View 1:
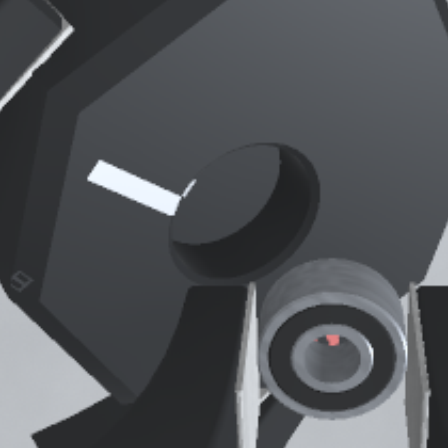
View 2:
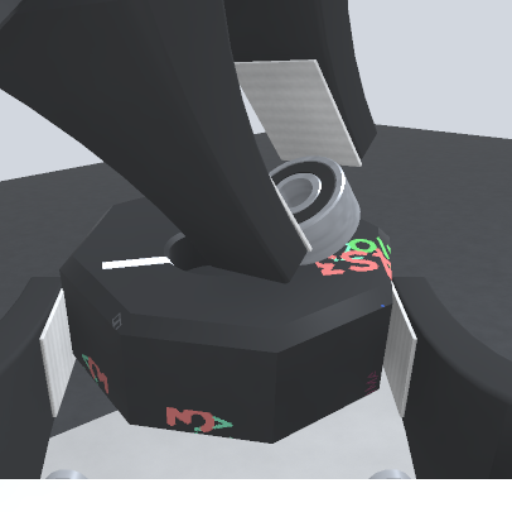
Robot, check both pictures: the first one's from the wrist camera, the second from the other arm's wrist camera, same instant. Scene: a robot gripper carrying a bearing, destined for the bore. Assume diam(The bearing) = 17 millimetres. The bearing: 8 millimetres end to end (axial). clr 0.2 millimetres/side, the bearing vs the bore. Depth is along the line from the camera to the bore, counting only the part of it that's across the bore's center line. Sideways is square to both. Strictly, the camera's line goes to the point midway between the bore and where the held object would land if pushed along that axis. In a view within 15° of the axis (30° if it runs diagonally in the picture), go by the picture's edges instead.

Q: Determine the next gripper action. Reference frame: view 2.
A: Tilt the bearing's tail end 26 deg right and 20 deg farther from the camera, pivoting on its leading end. Shift the bearing 16 mm left and 1 mm farther from the camera. Then guide it straight in.
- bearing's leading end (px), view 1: x=332, y=322
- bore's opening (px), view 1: x=246, y=218
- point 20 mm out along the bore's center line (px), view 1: x=338, y=323
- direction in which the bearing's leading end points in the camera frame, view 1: [0.02, -0.49, 0.87]
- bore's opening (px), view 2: x=216, y=248
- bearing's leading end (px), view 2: x=312, y=225
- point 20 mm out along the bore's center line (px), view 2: x=216, y=139
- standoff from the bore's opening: 6 mm
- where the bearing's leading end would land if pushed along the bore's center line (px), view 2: x=309, y=255
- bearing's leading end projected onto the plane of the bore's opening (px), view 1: x=307, y=294
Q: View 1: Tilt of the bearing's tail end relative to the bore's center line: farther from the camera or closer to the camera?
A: closer
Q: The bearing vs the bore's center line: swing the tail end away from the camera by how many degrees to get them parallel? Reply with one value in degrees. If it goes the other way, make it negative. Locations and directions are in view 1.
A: +26
